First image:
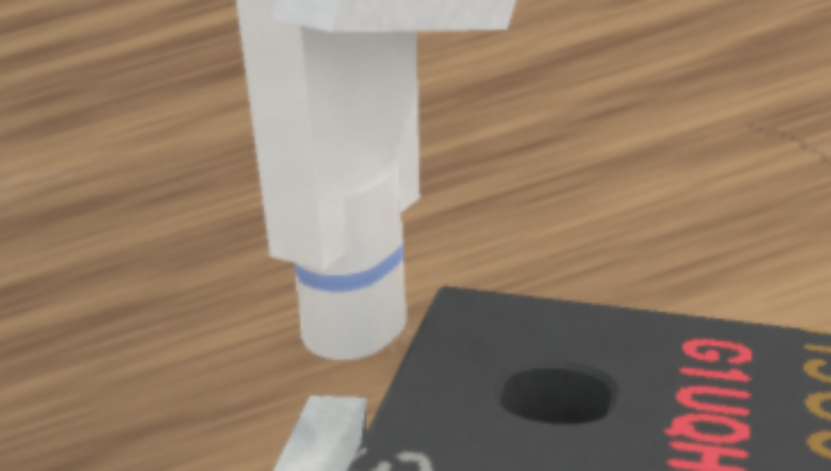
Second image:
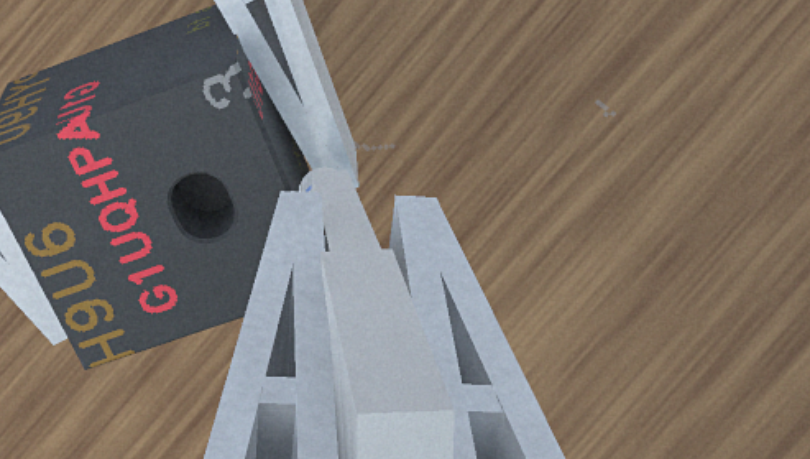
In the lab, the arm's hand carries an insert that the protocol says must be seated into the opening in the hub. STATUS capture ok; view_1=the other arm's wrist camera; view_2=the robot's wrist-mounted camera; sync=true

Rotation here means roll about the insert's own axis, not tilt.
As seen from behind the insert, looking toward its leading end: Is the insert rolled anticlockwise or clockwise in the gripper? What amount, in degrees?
anticlockwise, 4°
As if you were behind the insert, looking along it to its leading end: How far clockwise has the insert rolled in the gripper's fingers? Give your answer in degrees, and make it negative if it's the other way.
-4
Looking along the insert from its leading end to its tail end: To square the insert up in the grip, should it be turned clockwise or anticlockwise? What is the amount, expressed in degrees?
anticlockwise, 4°
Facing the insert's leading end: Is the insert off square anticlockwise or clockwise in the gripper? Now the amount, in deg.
clockwise, 4°
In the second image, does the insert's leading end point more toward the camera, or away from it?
away
